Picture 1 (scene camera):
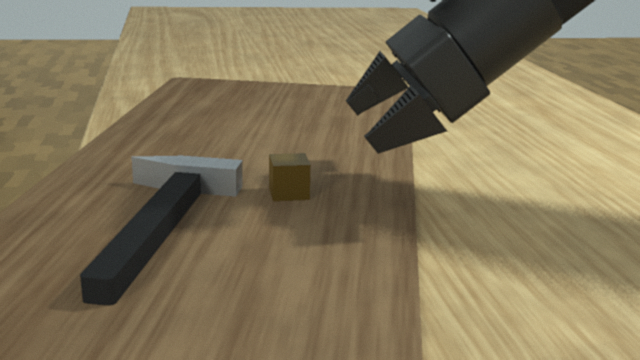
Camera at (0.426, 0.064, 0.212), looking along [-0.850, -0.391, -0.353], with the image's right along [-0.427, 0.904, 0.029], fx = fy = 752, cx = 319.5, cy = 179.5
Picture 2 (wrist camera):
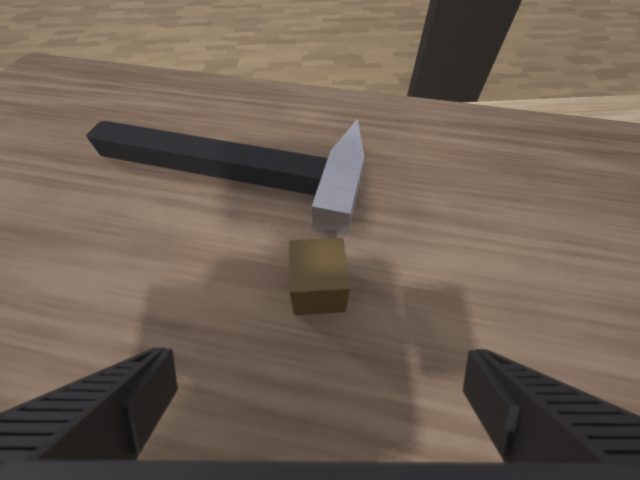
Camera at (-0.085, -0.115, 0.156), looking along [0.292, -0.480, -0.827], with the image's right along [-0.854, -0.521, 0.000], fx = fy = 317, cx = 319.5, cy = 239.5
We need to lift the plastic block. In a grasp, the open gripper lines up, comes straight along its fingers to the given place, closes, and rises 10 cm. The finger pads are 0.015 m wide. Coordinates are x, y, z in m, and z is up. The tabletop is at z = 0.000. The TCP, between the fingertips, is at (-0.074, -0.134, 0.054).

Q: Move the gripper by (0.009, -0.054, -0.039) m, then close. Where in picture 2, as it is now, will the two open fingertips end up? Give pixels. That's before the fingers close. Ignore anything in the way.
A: (272, 278) and (449, 279)

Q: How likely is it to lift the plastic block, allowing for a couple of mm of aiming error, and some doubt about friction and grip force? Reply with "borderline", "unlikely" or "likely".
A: likely
